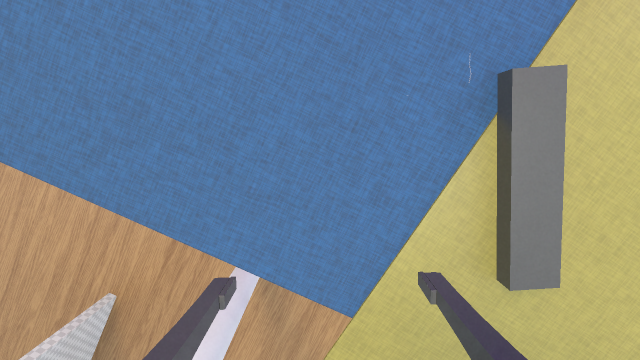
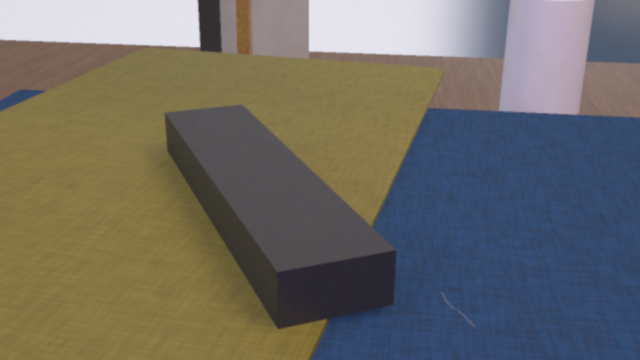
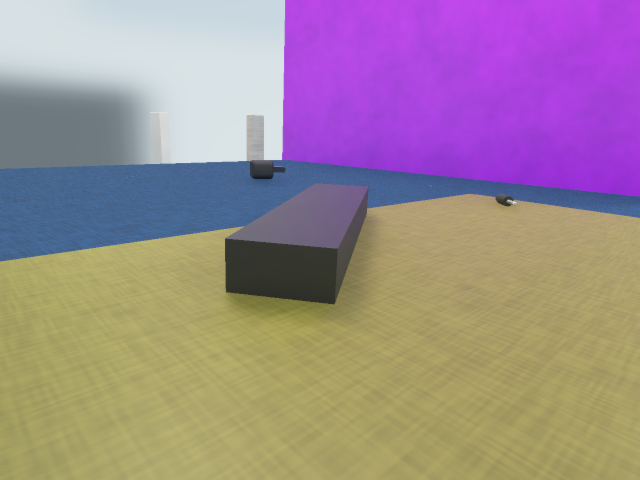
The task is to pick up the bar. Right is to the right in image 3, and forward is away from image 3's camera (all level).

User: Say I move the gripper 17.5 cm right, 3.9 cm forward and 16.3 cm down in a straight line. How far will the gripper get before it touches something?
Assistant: About 21.8 cm
